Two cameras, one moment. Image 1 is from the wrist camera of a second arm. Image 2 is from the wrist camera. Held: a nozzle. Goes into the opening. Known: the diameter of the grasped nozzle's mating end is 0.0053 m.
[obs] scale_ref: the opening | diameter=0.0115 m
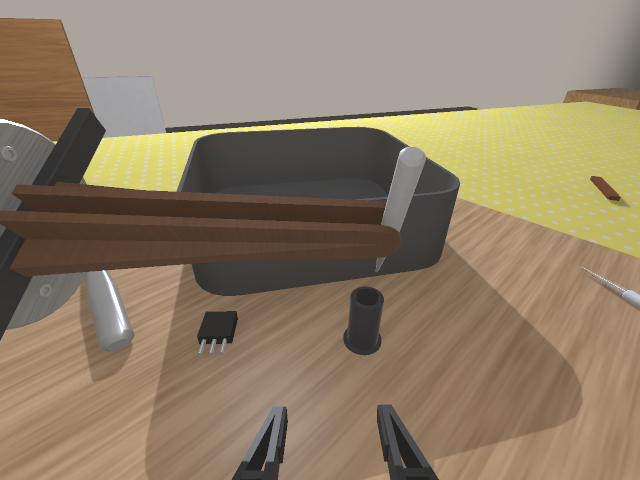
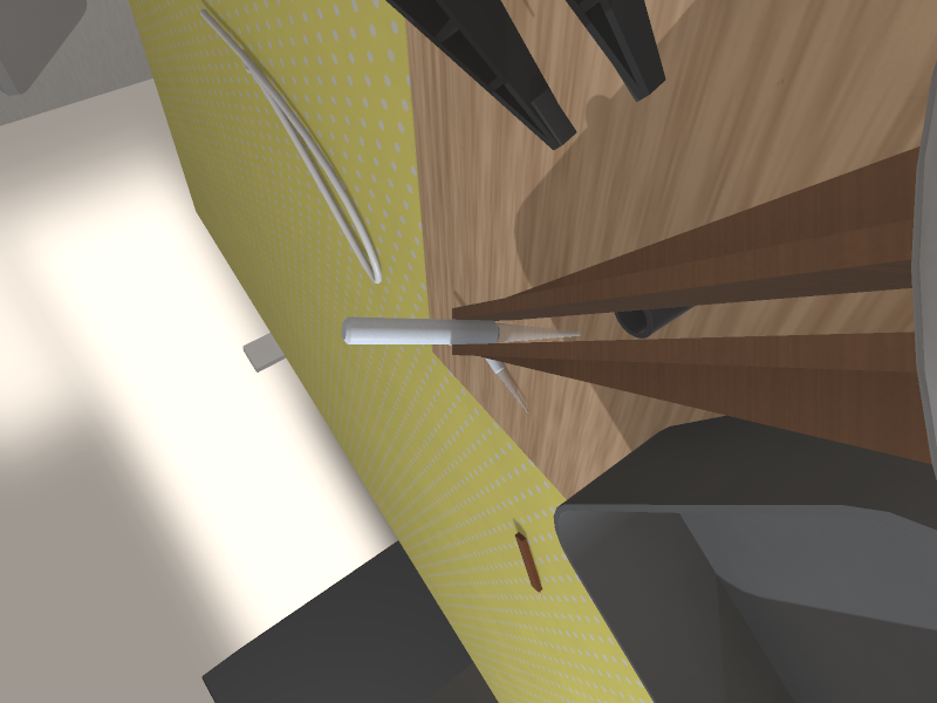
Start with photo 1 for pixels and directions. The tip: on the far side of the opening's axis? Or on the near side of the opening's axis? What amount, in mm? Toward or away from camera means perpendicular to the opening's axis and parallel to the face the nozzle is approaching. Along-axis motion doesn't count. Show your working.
Photo 1: tip at [376, 271], opening at [367, 296]
Photo 2: tip at [579, 333], opening at [631, 315]
Let g be the gap along the axis, d the offset away from photo 1's camera, and s the offset to the right in photo 1
s ≈ 2.7 mm
In photo 1 it looks 11.3 mm out along the axis: 0.75 g + 0.66 d - 0.01 s = 11.3
In photo 2 it looks -3.5 mm across the axis (down is positive): 0.88 d - 0.47 s = -3.5
Solving: g = 17.3 mm, d = -2.5 mm
=> 2.5 mm to the near side
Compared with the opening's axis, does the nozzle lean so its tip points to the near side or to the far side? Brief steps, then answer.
If it were straight, the nozzle would be seen about 53° from end-on
It's seen about 26° from end-on
Its back end leans 53 - 26 = 27° to the near side, so its tip points to the far side
=> Far side
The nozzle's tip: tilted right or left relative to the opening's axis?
Left
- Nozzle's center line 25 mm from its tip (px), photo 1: [385, 242]
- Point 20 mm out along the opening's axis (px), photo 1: [371, 261]
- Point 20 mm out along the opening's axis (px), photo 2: [581, 347]
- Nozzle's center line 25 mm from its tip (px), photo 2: [502, 332]
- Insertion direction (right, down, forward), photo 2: [0.80, -0.47, 0.37]
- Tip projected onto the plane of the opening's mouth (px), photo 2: [623, 307]
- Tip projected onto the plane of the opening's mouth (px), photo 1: [372, 301]
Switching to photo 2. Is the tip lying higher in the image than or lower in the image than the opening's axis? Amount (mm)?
3.5 mm higher
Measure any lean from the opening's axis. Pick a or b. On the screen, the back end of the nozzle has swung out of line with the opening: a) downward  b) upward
b
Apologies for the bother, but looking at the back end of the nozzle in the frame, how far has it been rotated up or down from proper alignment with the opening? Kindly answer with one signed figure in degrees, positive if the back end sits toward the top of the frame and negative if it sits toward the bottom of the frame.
+26°
